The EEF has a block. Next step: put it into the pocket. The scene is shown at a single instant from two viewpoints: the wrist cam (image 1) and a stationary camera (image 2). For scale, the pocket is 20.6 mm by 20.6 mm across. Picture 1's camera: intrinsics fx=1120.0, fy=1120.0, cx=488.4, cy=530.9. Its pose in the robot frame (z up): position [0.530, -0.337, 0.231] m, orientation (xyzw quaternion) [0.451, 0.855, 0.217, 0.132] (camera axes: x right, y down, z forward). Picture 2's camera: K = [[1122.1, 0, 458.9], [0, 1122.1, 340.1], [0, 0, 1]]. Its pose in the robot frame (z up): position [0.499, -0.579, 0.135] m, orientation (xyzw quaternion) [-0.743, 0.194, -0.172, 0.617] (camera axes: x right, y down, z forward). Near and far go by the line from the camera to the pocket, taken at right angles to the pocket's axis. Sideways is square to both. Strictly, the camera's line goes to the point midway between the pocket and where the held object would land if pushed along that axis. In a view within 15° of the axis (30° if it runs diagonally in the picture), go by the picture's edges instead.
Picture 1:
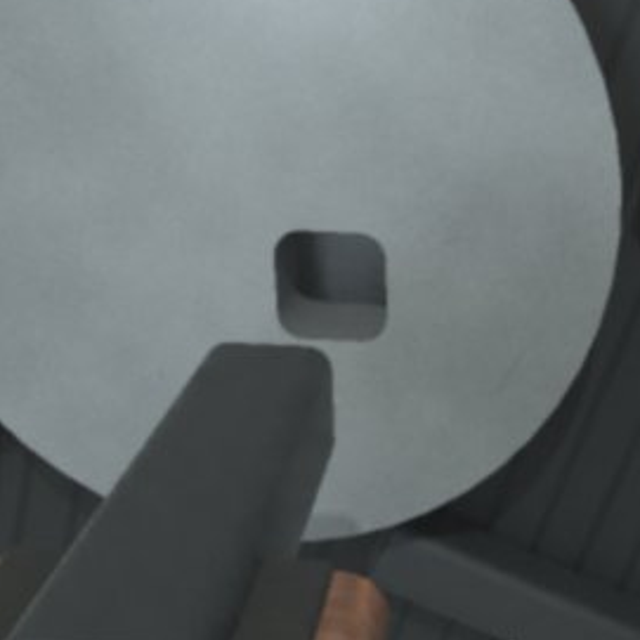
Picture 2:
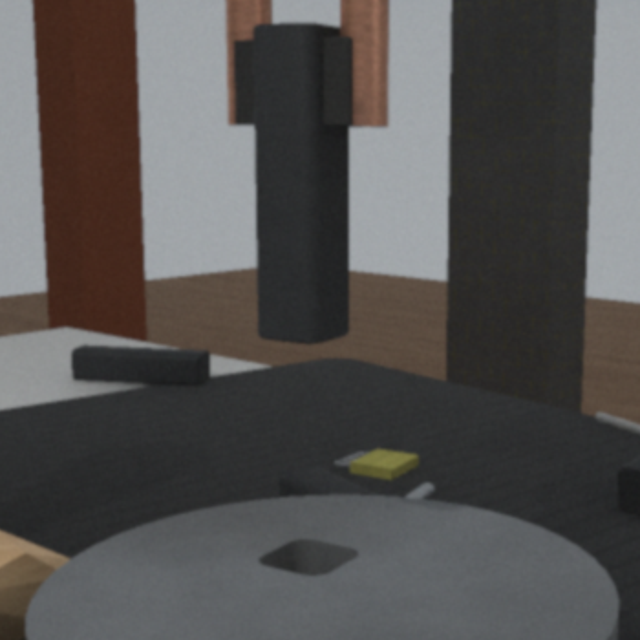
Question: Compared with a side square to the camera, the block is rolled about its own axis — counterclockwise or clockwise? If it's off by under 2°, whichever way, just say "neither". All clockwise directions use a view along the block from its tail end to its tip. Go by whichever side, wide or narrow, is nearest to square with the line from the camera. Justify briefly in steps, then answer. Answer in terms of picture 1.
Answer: Across its tip, its midline runs from [215, 398] to [328, 403]
Square to the camera, that would run from [219, 374] to [323, 427]
So it's rolled about 27° counterclockwise
=> counterclockwise

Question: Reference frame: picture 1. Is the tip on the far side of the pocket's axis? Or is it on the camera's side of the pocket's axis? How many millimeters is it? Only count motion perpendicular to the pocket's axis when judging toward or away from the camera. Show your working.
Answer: Picture 1: tip at [272, 401], pocket at [331, 287]
Picture 2: tip at [304, 336], pocket at [309, 556]
Let g be the gap along the axis, d the offset away from picture 1's camera, and s the offset to the right in picture 1
s ≈ -0.1 mm
In picture 1 it looks 17.8 mm out along the axis: 0.33 g + 0.94 d = 17.8
In picture 2 it looks 51.9 mm out along the axis: 0.93 g + 0.16 d + 0.32 s = 51.9
Solving: g = 56.0 mm, d = -0.7 mm
=> 0.7 mm to the camera's side

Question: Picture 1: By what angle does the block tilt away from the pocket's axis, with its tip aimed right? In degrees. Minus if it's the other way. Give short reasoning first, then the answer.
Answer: Tip at [272, 401]
50 mm back along its center line: [175, 593]
If it were straight, that would be at [174, 593]
The difference has a component of 0.5 px right
At about 10.1 px/mm, that's 0.5 / 10.1 = 0.0 mm
Its tail end leans asin(0.0 / 50) = 0° that way
=> 0

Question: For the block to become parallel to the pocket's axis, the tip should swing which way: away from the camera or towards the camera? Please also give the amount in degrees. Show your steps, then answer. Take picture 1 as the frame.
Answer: Tip at [272, 401]
50 mm back along its center line: [175, 593]
If it were straight, that would be at [174, 593]
The difference has a component of 0.2 px towards the camera
At about 8.03 px/mm, that's 0.2 / 8.03 = 0.0 mm
Its tail end leans asin(0.0 / 50) = 0° that way
=> 0°
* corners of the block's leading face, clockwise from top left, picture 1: [210, 344], [326, 349], [330, 455], [220, 450]
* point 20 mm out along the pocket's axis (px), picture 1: [312, 323]
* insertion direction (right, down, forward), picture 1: [0.03, -0.49, 0.87]
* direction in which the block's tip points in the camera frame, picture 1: [0.03, -0.49, 0.87]
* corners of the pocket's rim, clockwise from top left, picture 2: [250, 562], [300, 536], [366, 551], [319, 578]
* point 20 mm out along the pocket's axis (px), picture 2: [308, 479]
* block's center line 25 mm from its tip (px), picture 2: [303, 232]
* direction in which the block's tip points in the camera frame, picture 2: [-0.02, 0.98, 0.18]
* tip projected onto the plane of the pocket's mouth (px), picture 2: [306, 557]
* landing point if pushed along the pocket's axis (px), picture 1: [332, 282]
